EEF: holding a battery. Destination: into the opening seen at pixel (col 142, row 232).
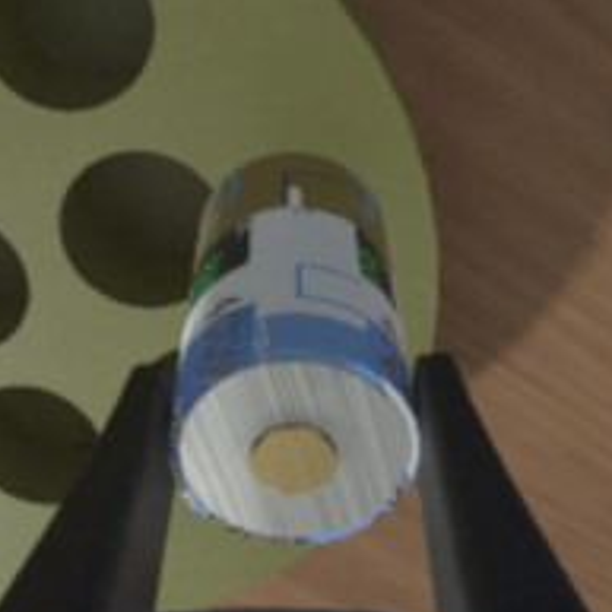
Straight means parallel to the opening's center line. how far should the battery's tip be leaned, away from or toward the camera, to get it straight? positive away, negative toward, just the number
+2°
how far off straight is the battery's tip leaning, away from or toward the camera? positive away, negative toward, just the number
-2°
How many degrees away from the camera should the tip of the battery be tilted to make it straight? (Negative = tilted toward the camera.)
2°
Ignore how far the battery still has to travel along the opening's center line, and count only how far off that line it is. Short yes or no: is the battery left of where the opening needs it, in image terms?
No
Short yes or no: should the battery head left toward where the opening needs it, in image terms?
Yes
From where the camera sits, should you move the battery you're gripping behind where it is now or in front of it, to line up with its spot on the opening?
Behind
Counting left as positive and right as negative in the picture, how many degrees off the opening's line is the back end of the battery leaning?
-5°
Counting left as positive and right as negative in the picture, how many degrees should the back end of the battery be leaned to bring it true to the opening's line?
5°
